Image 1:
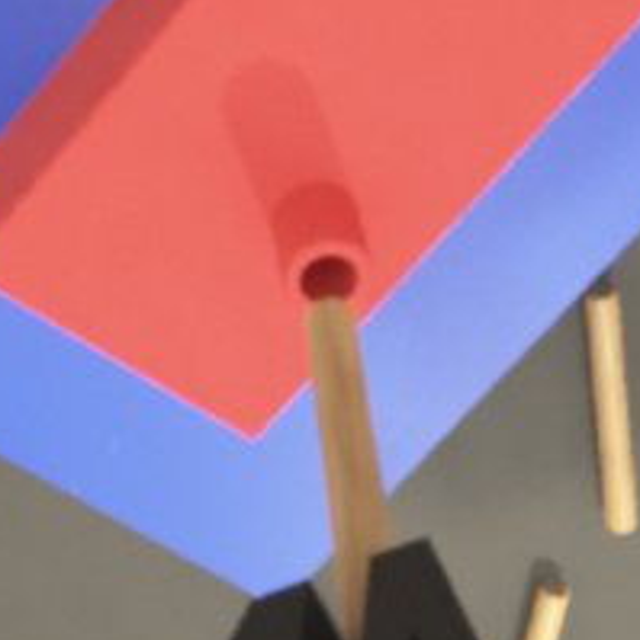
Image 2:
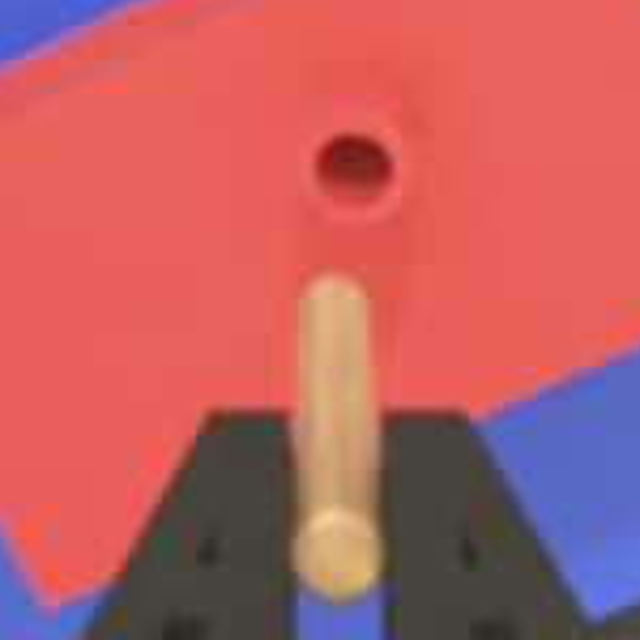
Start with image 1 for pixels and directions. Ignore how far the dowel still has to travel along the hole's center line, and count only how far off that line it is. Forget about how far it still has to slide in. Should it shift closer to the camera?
No
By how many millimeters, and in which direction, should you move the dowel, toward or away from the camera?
4.7 mm away from the camera
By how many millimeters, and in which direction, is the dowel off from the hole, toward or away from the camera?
4.7 mm toward the camera
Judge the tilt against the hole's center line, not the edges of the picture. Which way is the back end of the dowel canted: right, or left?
It's canted left.
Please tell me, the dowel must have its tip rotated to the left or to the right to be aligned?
To the left.
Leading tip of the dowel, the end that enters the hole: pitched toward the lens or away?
Toward the lens
